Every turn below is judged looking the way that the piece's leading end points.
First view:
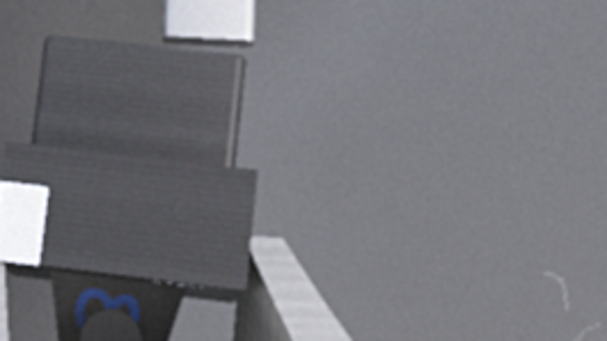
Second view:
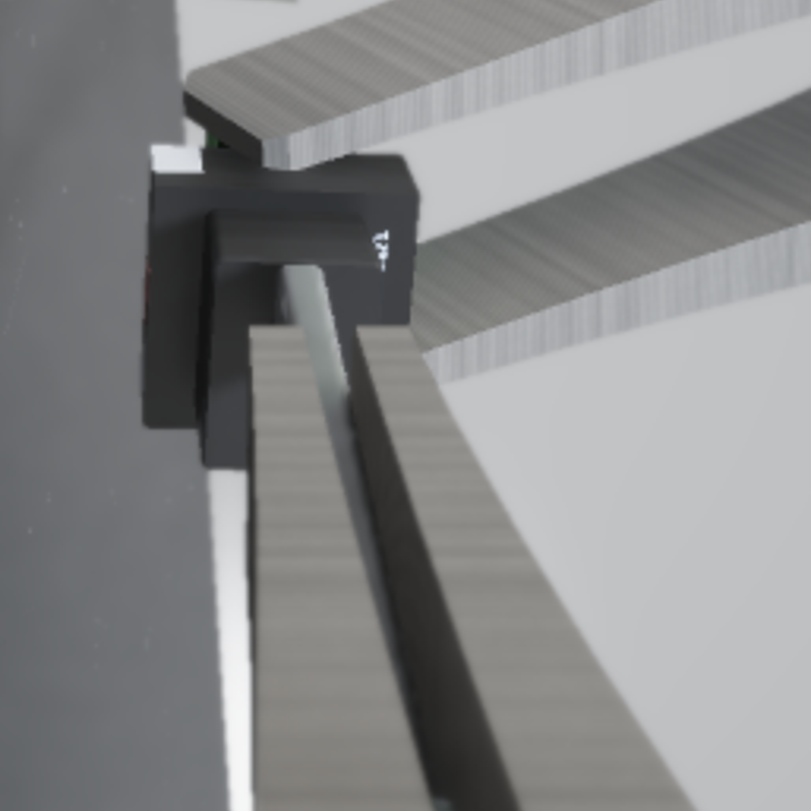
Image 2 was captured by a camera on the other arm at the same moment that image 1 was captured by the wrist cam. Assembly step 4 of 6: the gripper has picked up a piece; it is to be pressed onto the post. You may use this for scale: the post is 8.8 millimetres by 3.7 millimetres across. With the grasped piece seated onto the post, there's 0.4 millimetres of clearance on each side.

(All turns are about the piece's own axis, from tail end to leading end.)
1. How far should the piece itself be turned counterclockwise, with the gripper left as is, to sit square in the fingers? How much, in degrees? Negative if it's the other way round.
-7.3

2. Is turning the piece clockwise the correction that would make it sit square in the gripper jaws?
yes
